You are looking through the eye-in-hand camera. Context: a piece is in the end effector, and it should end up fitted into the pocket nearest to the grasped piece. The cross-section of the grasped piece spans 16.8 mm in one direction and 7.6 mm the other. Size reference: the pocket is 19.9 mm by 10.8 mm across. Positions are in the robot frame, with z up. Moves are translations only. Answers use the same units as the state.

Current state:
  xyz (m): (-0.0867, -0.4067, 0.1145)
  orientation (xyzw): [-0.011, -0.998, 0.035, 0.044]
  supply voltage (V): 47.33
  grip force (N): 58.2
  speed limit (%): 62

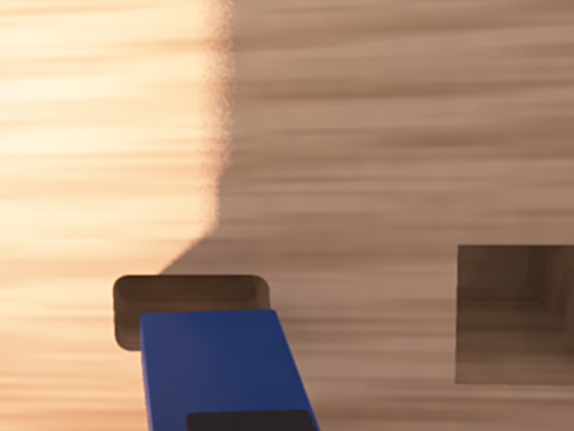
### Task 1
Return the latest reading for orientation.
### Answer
[-0.011, -0.998, 0.035, 0.044]
